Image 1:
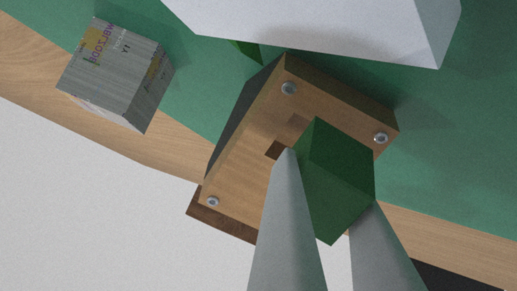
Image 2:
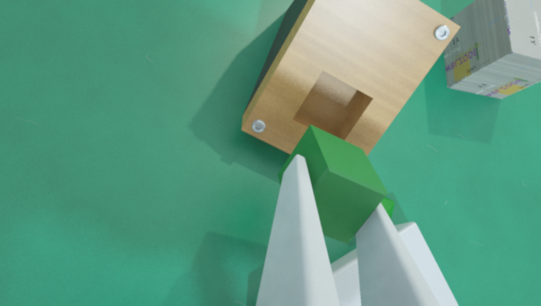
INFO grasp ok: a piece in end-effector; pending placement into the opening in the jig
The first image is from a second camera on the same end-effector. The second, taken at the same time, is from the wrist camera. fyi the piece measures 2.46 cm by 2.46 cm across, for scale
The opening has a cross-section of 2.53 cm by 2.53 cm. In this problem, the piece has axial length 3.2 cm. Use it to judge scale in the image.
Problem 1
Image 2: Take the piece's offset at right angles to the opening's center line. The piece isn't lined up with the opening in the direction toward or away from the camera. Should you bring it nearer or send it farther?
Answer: Nearer
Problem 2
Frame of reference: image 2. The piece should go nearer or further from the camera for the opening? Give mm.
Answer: Nearer, 9.7 mm.
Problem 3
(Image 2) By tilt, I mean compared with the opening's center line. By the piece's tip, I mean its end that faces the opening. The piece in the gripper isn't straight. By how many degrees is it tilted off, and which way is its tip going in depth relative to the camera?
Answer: 6°, tip toward the camera
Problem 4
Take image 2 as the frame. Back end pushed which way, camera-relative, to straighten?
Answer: Toward the camera.
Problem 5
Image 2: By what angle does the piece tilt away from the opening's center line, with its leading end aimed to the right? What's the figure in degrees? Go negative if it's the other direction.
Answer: -4
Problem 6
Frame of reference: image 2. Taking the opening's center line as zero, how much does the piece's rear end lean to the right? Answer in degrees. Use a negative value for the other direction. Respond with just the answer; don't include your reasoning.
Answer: 4
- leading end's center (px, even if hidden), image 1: [325, 155]
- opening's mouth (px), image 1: [304, 147]
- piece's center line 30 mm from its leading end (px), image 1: [320, 204]
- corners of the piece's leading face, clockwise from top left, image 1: [316, 117], [369, 149], [333, 190], [284, 161]
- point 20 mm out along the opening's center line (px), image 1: [304, 176]
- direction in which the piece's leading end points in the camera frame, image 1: [0.18, -0.51, 0.84]
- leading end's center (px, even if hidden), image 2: [319, 160]
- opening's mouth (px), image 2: [332, 109]
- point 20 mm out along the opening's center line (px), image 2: [339, 127]
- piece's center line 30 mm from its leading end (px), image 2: [337, 206]
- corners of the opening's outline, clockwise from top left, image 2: [322, 70], [373, 98], [340, 145], [291, 120]
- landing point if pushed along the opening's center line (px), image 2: [313, 136]
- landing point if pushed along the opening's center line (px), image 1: [323, 122]
